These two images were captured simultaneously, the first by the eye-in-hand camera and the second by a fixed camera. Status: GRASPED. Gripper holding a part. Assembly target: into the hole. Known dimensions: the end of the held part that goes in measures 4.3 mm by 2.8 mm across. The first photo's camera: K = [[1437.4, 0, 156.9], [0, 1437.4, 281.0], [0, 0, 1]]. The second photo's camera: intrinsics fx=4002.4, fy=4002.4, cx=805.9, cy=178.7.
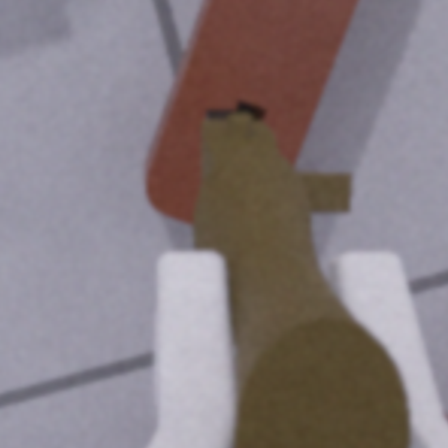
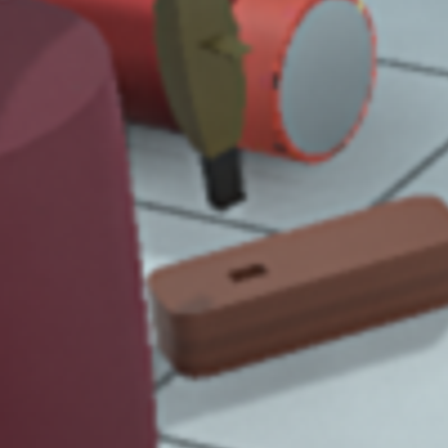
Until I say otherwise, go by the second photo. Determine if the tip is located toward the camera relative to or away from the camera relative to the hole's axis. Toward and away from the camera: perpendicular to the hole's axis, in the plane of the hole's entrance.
Away
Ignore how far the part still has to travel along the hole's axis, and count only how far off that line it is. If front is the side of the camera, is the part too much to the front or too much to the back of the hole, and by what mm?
Too much to the back, 3 mm.
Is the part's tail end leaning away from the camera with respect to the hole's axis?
No
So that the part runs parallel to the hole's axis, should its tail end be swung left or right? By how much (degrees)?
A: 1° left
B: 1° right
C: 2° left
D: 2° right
D
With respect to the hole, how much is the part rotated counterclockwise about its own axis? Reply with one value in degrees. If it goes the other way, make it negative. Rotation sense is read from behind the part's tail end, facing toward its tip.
19
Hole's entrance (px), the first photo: (245, 125)
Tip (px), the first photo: (218, 130)
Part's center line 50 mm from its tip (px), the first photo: (268, 277)
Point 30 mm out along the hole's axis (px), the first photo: (274, 179)
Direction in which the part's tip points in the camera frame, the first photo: [-0.03, -0.31, 0.95]
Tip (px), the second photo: (227, 203)
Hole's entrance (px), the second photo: (247, 273)
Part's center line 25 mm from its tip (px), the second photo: (197, 39)
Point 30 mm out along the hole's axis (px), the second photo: (219, 73)
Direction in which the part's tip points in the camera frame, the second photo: [0.08, 0.86, 0.50]
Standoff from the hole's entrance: 9 mm
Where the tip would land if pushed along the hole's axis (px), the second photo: (235, 262)
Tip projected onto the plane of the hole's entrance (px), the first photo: (212, 116)
